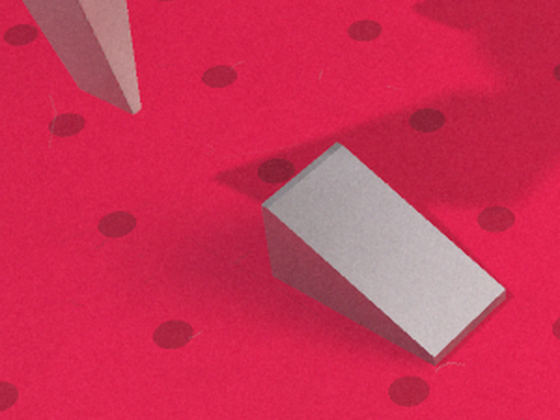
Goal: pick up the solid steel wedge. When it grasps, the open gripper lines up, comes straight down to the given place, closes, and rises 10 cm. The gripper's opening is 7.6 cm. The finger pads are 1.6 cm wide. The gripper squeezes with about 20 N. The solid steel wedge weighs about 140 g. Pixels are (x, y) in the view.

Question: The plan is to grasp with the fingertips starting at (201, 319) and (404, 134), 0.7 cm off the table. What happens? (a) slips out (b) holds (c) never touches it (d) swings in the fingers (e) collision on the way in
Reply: b
